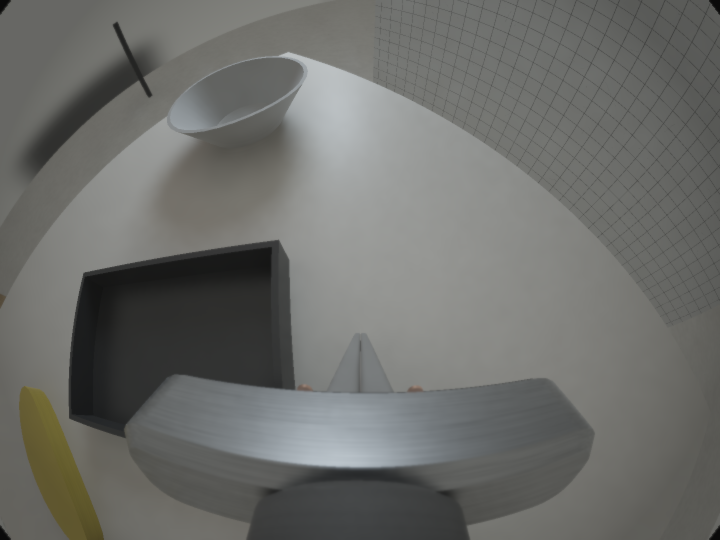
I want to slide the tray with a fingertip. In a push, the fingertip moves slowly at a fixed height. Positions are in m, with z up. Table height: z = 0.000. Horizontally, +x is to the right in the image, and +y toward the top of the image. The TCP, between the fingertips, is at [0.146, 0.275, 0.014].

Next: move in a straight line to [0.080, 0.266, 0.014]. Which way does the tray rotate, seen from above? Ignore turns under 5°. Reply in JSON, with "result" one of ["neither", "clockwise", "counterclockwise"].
{"result": "neither"}

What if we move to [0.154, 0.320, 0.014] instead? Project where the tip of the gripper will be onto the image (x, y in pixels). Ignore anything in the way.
[375, 260]

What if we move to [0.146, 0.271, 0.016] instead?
[360, 347]

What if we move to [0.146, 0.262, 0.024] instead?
[362, 362]

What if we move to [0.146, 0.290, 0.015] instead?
[360, 309]
